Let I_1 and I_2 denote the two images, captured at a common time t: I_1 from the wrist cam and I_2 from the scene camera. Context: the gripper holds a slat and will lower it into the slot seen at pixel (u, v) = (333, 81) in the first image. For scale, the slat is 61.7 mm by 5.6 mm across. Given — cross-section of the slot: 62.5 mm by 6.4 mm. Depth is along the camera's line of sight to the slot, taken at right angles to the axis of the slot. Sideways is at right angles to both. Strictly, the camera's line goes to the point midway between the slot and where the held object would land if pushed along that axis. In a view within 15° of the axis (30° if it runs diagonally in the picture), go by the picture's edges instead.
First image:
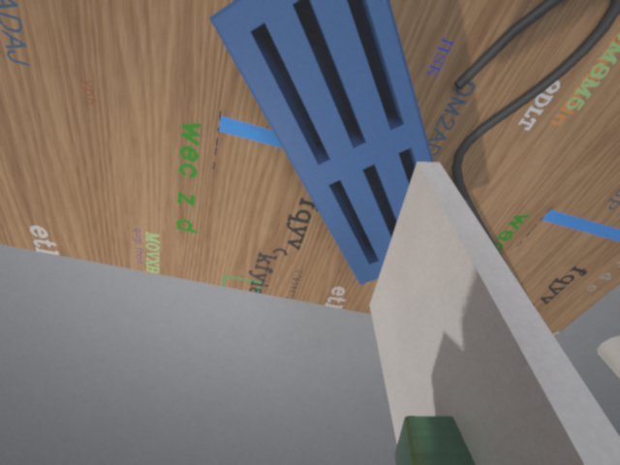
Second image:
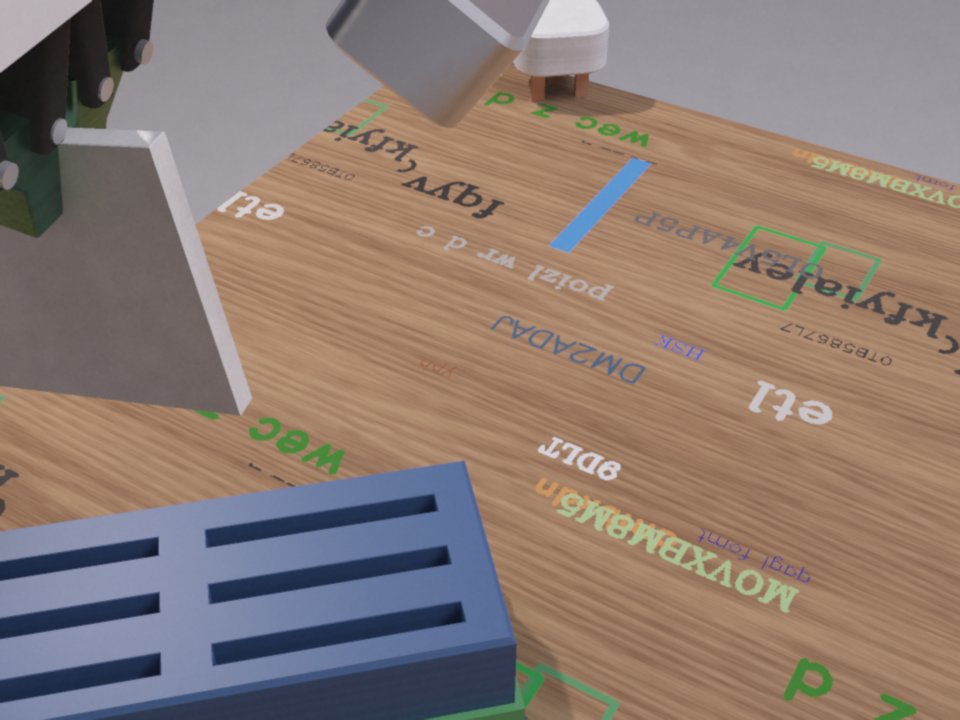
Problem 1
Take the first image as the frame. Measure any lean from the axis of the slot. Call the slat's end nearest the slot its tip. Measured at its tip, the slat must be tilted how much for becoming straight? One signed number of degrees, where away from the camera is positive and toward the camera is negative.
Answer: +7°
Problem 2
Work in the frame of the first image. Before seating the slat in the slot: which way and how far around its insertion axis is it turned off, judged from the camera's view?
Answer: clockwise 29°
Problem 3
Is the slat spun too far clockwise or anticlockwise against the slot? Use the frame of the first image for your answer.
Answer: clockwise
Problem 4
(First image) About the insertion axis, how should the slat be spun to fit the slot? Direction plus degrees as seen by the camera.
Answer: CCW 29°
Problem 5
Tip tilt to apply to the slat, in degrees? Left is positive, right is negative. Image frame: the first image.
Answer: +3°
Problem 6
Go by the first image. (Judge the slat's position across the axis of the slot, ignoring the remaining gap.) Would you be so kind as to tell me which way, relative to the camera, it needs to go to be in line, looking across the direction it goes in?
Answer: Toward the camera
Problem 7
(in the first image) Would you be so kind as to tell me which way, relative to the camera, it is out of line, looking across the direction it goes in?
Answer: Away from the camera
